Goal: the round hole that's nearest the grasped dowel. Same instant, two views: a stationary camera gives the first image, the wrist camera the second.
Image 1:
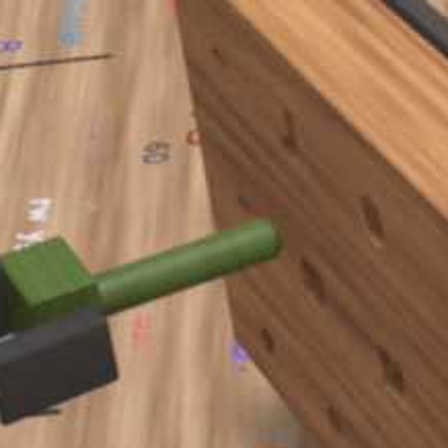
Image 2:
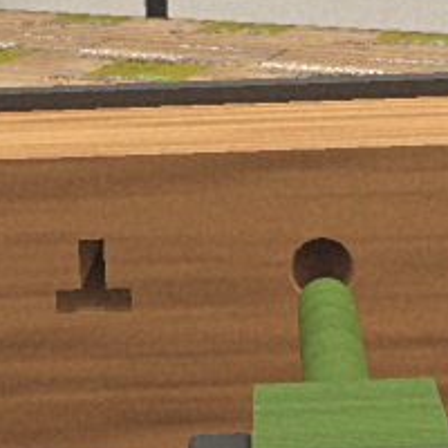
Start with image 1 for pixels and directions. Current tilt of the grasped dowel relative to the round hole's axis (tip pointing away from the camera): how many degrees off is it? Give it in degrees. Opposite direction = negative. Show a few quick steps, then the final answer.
Tip at (275, 236)
30 mm back along its center line: (99, 296)
If it were straight, that would be at (99, 299)
The difference has a component of 1.2 px nearer to the camera
At about 1.25 px/mm, that's 1.2 / 1.25 = 1.0 mm
Its rear end leans asin(1.0 / 30) = 2° that way, so its tip points further from the camera
Answer: 2

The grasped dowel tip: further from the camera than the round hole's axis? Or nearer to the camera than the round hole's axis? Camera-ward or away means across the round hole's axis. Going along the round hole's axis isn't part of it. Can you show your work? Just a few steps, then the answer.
Image 1: tip at (275, 236), round hole at (371, 220)
Image 2: tip at (325, 302), round hole at (322, 269)
Let g be the gap along the axis, d the offset away from image 1's camera, and s the offset downward in image 1
s ≈ -2.8 mm
In image 1 it looks 15.2 mm out along the axis: 0.95 g + 0.31 d = 15.2
In image 2 it looks 0.0 mm across the axis (right is positive): -0.84 d + 0.54 s = 0.0
Solving: g = 16.6 mm, d = -1.8 mm
Answer: Nearer
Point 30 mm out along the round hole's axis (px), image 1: (200, 282)
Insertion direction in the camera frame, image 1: [0.90, -0.32, 0.30]
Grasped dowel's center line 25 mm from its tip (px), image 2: (340, 420)
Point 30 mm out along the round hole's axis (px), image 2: (333, 393)
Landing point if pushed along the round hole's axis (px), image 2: (320, 245)
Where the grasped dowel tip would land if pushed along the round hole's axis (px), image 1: (368, 202)
